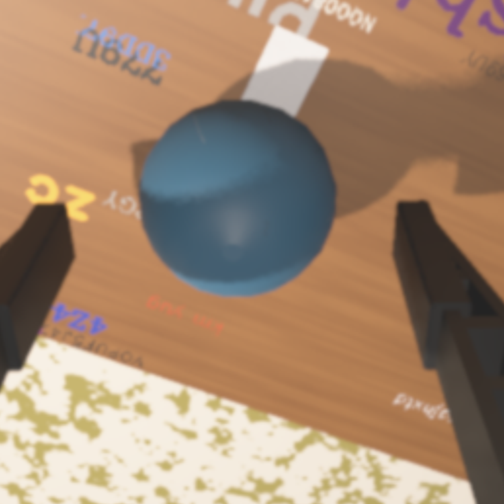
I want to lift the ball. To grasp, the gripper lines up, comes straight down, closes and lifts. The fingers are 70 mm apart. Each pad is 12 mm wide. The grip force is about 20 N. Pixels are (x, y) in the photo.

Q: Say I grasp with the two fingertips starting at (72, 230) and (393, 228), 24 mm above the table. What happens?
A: It's held firmly, and lifts cleanly.
